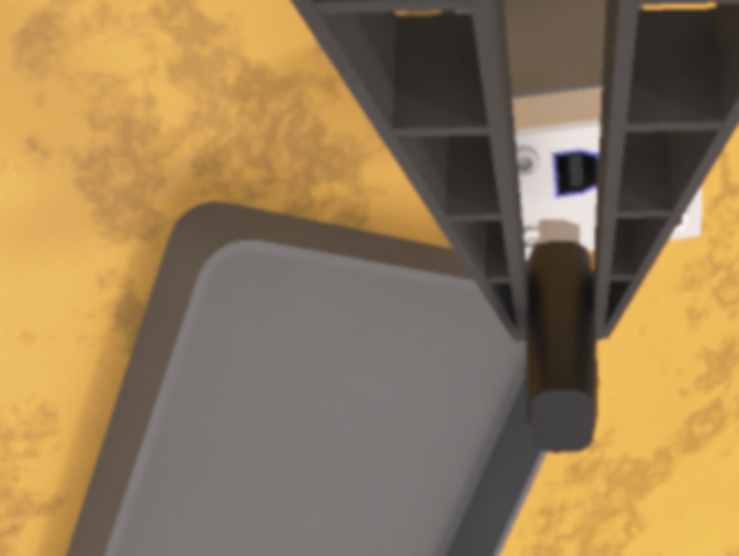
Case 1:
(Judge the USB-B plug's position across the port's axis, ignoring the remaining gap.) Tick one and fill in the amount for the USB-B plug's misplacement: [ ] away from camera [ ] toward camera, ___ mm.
Away from camera, 4.3 mm
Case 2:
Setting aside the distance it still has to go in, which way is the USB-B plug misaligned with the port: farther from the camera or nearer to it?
Farther
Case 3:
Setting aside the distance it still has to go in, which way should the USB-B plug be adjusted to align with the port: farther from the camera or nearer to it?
Nearer
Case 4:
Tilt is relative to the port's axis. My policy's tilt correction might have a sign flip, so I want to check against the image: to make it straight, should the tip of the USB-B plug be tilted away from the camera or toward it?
The tip should be tilted toward the camera.
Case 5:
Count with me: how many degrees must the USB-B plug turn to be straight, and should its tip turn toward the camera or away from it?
3 degrees, toward the camera.
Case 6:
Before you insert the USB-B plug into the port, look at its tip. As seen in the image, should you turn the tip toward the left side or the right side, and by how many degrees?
The left side, 8 degrees
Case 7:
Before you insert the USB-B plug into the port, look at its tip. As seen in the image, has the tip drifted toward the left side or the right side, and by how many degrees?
The right side, 8 degrees
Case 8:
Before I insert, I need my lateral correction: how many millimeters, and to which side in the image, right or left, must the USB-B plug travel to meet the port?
6.9 mm, right
